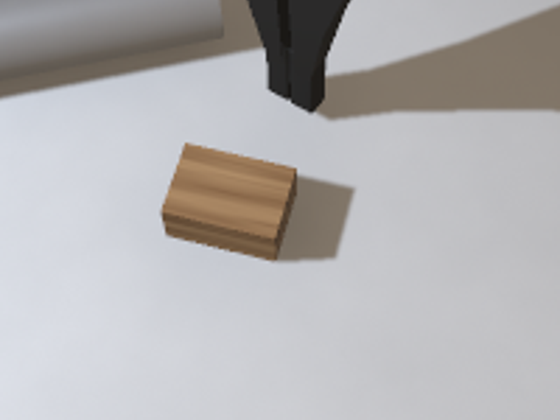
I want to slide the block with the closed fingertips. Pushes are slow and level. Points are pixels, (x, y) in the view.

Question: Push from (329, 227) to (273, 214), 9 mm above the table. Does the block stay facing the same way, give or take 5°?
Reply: Yes.

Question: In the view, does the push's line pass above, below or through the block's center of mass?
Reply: Through it

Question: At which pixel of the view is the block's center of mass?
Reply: (230, 202)

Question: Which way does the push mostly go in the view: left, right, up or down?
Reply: left
